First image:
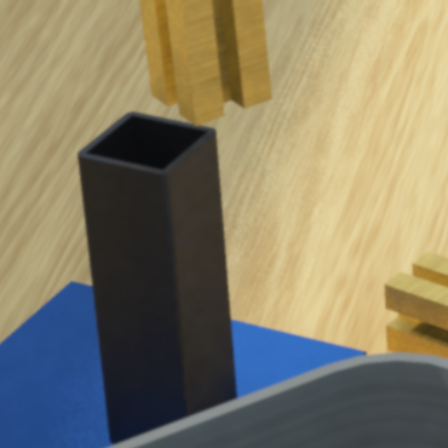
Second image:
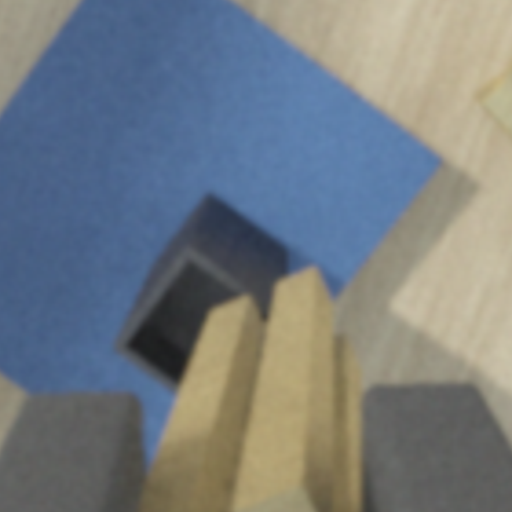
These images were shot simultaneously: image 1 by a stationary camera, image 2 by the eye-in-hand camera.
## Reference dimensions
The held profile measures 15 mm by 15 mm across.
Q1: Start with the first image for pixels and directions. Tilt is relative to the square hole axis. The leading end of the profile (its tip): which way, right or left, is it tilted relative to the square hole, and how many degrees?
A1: Right, 1.8°
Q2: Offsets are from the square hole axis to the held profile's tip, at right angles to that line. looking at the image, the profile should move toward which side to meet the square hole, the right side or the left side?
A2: the left side
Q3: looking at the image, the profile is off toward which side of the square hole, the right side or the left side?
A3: the right side
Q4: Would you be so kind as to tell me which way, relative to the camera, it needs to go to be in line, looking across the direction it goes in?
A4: Toward the camera
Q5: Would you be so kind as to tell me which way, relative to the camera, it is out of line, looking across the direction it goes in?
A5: Away from the camera
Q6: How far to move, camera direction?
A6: 1.8 mm toward the camera.
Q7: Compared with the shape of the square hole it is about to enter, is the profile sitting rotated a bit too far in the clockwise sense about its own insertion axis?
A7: Yes
